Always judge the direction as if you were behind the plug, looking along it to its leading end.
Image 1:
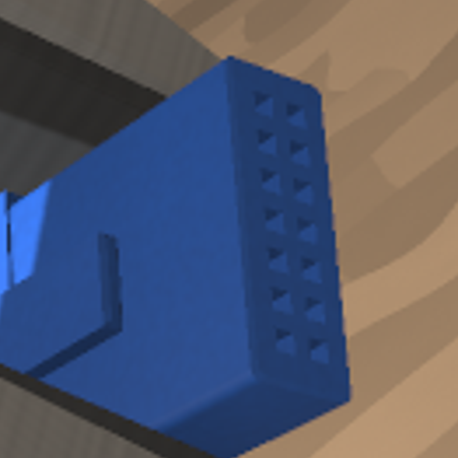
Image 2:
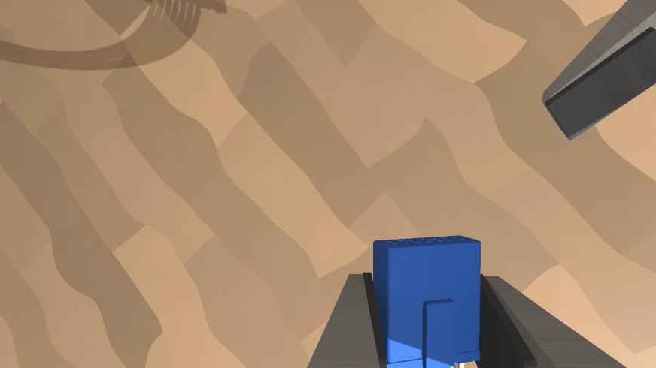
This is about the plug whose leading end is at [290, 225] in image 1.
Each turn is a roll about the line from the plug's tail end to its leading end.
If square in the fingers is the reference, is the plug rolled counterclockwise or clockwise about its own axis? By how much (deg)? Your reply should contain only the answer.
Clockwise, 19.1 deg
